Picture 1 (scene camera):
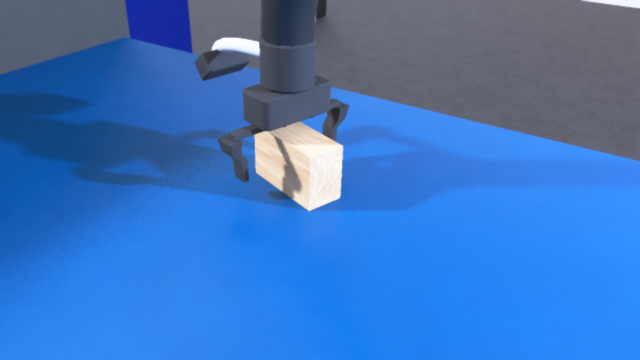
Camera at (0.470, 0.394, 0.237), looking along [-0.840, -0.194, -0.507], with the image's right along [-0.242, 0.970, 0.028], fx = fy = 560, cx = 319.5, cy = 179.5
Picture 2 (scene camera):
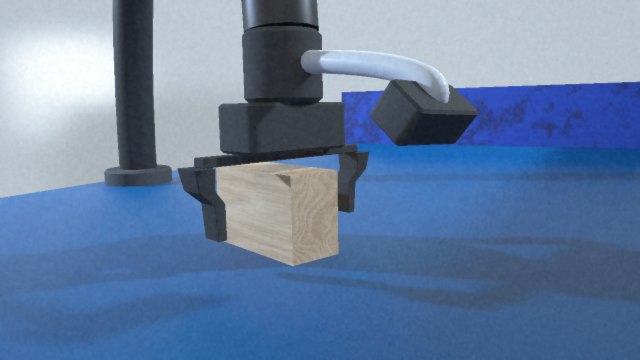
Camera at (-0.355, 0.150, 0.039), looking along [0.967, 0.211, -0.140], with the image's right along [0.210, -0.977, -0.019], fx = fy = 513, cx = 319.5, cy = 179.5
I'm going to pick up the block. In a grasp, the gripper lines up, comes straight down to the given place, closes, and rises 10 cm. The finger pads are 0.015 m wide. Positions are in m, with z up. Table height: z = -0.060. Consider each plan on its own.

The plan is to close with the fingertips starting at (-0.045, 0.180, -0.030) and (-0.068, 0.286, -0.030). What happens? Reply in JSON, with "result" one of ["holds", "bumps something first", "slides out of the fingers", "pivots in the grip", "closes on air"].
{"result": "slides out of the fingers"}

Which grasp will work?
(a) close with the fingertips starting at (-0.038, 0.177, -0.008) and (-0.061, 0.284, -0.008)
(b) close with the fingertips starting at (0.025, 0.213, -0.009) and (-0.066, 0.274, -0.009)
(b)

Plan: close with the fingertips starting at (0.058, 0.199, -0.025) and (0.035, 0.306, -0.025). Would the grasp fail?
Yes.

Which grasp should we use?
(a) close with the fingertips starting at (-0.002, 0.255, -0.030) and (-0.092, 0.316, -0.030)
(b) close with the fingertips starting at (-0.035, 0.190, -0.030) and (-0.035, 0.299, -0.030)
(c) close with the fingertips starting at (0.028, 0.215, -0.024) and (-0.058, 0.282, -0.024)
(c)
